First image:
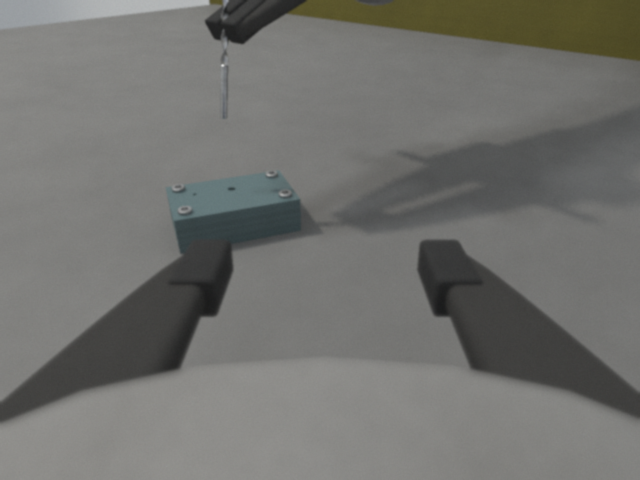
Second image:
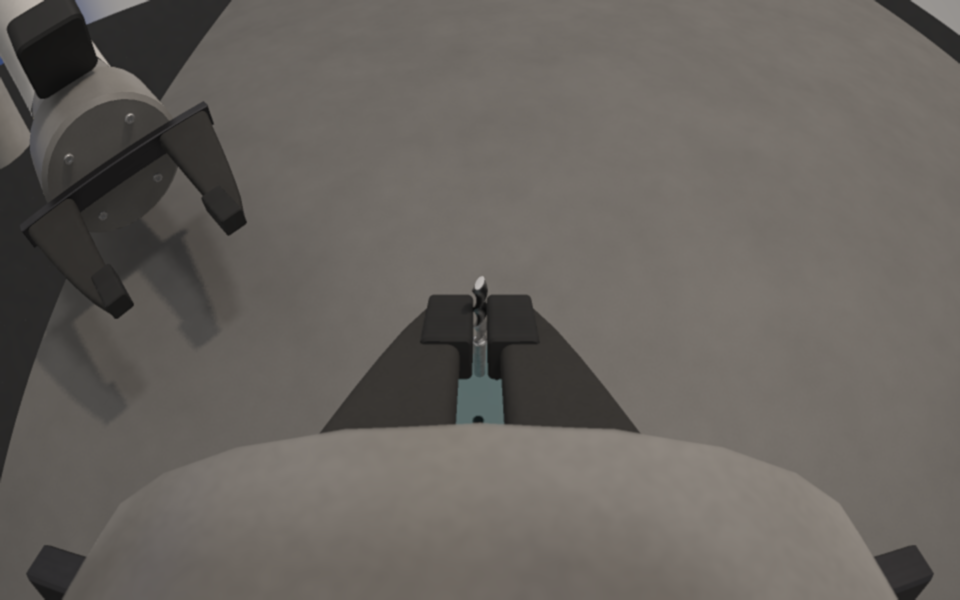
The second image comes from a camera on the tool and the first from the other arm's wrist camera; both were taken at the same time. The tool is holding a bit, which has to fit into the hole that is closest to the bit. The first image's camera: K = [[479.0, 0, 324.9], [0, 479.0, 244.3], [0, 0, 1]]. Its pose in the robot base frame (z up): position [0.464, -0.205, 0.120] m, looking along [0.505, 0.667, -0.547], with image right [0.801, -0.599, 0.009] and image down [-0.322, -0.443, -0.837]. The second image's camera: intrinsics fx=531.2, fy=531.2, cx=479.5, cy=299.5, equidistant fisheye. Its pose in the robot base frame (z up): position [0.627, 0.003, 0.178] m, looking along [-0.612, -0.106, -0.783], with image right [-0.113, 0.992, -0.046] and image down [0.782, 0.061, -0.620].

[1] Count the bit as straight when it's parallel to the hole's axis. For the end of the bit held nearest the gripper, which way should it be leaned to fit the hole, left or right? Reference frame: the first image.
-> left

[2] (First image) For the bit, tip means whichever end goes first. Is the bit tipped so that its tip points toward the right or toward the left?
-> Its tip points toward the left.

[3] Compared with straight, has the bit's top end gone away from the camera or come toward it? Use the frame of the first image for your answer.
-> Away

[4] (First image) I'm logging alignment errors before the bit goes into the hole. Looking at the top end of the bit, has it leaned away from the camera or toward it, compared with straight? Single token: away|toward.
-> away

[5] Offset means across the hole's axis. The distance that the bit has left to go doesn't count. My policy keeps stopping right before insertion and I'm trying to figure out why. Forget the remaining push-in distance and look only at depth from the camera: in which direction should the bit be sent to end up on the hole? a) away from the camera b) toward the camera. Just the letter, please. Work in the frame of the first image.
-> b
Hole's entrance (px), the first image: x=231, y=188
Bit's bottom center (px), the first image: x=223, y=118
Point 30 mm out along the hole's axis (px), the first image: x=225, y=127
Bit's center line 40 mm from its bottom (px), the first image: x=225, y=18
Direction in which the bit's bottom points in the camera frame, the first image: [-0.10, 0.91, 0.41]
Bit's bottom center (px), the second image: x=479, y=372
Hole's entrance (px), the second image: x=478, y=420
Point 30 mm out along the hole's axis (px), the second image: x=472, y=375
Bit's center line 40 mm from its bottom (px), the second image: x=479, y=305
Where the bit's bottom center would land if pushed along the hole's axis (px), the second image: x=484, y=423
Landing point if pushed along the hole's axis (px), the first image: x=231, y=186

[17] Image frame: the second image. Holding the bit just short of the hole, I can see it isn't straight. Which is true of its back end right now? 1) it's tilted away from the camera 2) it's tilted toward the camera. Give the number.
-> 2
